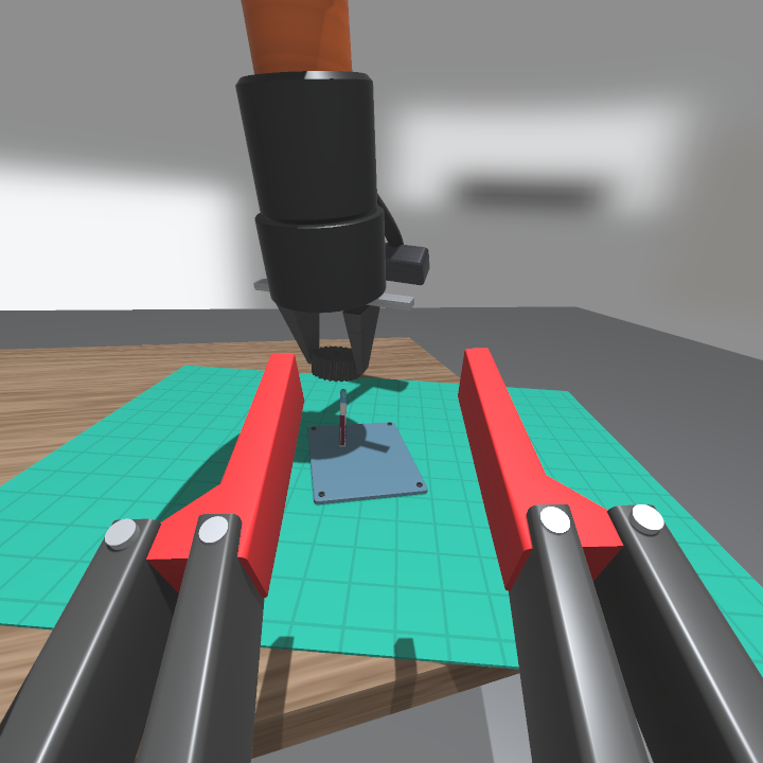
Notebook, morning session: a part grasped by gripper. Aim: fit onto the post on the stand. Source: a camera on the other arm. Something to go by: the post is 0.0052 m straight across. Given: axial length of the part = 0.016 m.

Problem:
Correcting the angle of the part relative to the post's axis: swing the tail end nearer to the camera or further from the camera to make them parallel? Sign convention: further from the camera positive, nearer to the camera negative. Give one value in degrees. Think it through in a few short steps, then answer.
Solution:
If it were straight, the part would be seen about 69° from end-on
It's seen about 69° from end-on
Its tail end leans 69 - 69 = 0°
Answer: 0
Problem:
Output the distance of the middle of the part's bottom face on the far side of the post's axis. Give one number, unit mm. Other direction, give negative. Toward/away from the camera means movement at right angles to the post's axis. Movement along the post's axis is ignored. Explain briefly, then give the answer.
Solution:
Lower end at x=336, y=372, post at x=343, y=389
Gap along the axis ≈ 13.3 mm
Pushed straight on, it lands at x=336, y=388
Its miss has a component of 1.4 px further from the camera
Scale that way ≈ 0.51 px/mm
Offset = 1.4 / 0.51 = 2.7 mm
Answer: 2.7
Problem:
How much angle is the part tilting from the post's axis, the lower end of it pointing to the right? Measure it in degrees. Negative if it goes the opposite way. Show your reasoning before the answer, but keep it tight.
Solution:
Lower end at x=336, y=372
10 mm back along its center line: x=337, y=360
If it were straight, that would be at x=336, y=360
The difference has a component of 0.6 px to the right
At about 1.31 px/mm, that's 0.6 / 1.31 = 0.5 mm
Its tail end leans asin(0.5 / 10) = 3° that way, so its lower end points to the left
Answer: -3
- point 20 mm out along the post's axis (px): x=343, y=365
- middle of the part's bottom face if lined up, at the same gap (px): x=343, y=373
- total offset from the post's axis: 6.2 mm
